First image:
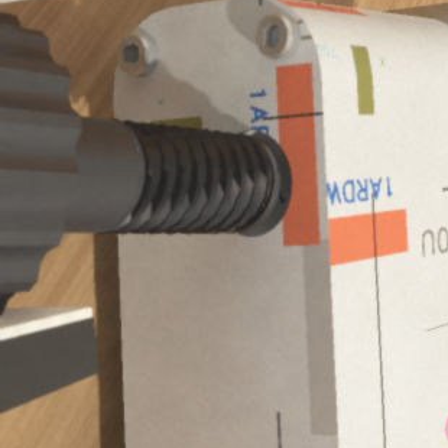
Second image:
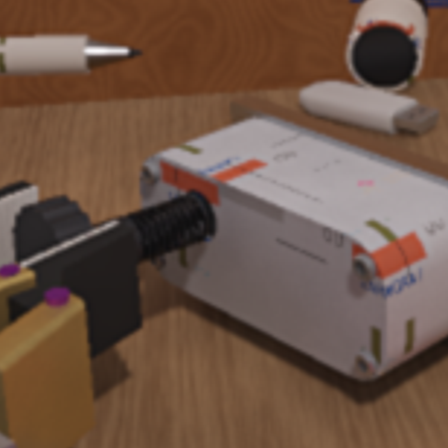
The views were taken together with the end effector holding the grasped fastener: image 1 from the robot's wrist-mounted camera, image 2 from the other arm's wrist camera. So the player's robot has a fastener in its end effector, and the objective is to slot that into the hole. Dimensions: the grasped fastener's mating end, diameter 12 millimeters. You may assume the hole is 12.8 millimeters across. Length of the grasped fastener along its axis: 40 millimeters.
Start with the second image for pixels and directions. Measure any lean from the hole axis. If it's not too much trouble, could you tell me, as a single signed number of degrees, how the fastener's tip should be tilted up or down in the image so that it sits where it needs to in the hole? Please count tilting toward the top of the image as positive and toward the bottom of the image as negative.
+4°
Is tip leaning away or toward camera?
toward
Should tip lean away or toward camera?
away
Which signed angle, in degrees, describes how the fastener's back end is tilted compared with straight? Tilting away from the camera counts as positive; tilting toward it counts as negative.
+5°
